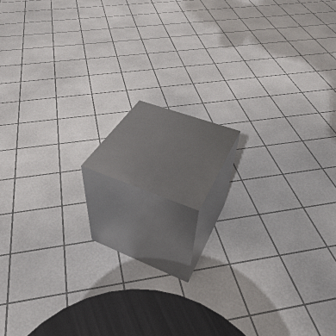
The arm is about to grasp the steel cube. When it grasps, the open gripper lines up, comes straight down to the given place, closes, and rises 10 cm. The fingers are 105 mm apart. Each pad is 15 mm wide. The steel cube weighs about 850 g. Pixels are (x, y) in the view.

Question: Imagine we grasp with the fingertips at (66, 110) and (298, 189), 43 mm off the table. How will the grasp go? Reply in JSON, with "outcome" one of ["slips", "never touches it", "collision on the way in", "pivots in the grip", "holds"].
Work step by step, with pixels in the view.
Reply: Way in: clear.
The fingers overlap it by 4 mm from their tips.
Width at the pads: 47 mm
Once gripped, the pads press on it head-on.
Weight: about 850 g
Center of mass: (162, 187), 7 mm horizontally from the middle of where it's gripped
The pads can hold that.
Answer: {"outcome": "holds"}
